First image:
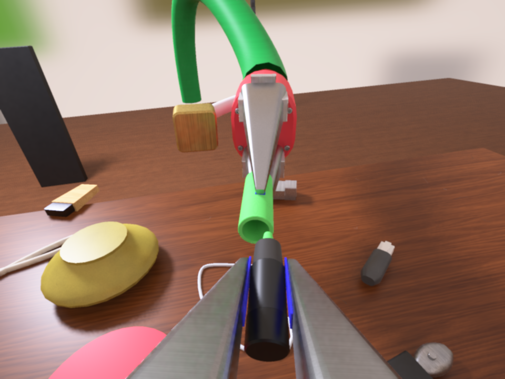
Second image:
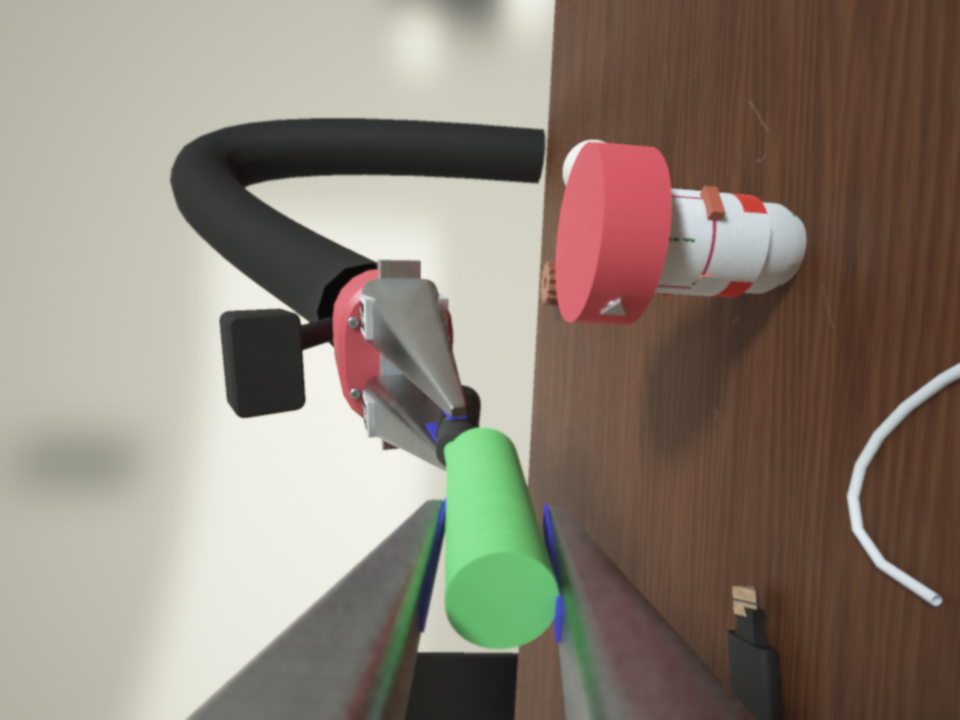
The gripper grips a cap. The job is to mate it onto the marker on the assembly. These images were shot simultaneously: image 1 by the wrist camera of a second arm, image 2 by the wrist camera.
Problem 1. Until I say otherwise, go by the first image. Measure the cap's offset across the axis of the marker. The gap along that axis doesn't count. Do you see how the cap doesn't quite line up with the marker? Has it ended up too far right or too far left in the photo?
It's ended up too far left.
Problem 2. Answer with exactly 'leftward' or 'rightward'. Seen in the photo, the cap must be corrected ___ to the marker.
rightward
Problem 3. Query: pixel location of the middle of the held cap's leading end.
(255, 230)
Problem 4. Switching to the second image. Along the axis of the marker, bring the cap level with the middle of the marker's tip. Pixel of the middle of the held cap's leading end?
(482, 443)
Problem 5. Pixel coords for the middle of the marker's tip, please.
(453, 463)
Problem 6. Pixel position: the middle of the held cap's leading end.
(482, 460)
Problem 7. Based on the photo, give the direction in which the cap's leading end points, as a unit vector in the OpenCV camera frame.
[-0.05, -0.25, 0.97]
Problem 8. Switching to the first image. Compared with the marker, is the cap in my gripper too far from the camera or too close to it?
It's too far from the camera.
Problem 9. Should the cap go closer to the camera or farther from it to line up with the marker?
Closer
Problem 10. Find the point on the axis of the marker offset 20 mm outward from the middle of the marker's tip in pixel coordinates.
(268, 205)
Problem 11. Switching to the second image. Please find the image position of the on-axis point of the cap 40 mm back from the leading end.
(497, 566)
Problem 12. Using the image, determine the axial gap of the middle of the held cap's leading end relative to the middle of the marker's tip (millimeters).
10.2 mm
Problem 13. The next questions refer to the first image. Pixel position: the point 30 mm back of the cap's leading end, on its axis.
(257, 197)
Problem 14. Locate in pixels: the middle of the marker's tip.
(268, 234)
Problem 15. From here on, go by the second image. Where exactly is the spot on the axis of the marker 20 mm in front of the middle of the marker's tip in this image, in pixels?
(447, 502)
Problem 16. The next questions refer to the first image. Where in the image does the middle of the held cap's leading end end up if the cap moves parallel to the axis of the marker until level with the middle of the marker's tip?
(254, 246)
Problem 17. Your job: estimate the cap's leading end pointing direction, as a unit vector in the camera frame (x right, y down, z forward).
[-0.06, 0.52, -0.85]
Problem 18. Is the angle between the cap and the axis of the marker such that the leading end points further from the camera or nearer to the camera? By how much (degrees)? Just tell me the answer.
nearer, 4°
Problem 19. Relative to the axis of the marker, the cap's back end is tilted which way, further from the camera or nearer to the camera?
further
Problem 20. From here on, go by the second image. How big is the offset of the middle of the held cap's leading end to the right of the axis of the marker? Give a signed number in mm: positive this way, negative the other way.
7.3
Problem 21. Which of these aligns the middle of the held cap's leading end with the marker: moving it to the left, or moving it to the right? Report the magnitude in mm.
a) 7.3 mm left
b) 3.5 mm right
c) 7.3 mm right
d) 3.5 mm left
a
